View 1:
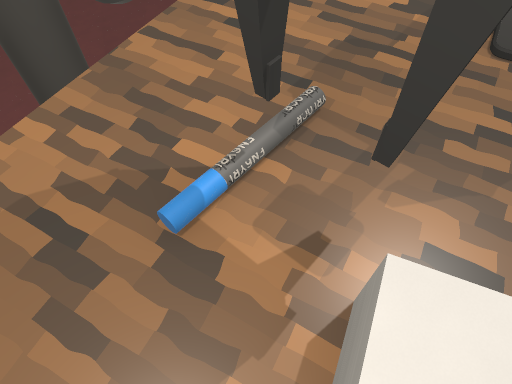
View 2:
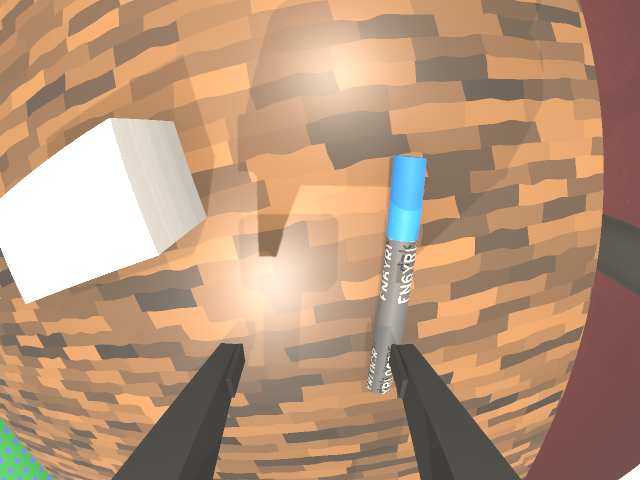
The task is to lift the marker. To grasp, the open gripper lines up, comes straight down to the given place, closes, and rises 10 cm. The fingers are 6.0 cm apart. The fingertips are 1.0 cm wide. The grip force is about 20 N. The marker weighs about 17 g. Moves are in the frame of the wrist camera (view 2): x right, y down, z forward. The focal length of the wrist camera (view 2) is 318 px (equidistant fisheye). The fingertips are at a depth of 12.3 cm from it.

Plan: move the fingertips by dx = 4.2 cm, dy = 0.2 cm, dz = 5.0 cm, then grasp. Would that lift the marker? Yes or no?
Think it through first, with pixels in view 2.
Open fingertips: (339, 326) and (440, 322)
Their height above the table: 0.8 cm
Way in: clear.
The fingers overlap it by 0.9 cm from their tips.
Width at the pads: 1.5 cm
Once gripped, the pads press on it head-on.
Weight: about 17 g
Center of mass: (395, 289), 2.3 cm horizontally from the middle of where it's gripped
The pads can hold that.
Answer: Yes

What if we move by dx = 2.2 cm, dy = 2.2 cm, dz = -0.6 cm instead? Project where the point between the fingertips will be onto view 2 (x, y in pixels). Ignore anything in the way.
(370, 406)

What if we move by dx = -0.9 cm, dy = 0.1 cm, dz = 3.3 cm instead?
(300, 334)

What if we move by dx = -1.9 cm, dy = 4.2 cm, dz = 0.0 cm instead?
(275, 437)

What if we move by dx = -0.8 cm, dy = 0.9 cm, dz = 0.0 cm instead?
(298, 374)

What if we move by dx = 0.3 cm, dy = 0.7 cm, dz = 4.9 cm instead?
(322, 336)

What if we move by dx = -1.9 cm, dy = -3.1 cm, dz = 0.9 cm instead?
(271, 275)

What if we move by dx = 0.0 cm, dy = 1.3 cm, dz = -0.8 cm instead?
(316, 391)

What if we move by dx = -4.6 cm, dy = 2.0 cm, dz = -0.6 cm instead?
(207, 397)
